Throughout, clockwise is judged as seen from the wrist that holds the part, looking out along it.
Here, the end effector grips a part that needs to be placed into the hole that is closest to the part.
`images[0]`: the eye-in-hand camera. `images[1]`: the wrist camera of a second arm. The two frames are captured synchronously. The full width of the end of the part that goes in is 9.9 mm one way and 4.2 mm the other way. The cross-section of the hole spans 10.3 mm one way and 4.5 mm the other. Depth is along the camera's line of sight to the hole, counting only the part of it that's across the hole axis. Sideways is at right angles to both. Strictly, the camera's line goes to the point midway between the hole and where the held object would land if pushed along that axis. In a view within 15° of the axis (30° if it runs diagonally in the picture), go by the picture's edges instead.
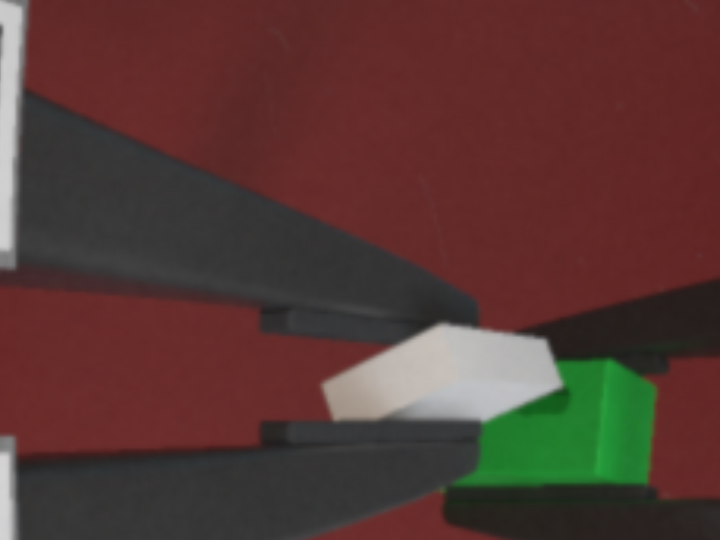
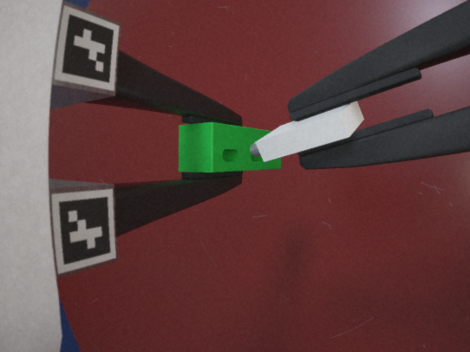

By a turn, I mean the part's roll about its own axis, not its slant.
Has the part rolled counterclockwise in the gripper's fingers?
Yes

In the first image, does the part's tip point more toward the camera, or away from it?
Away
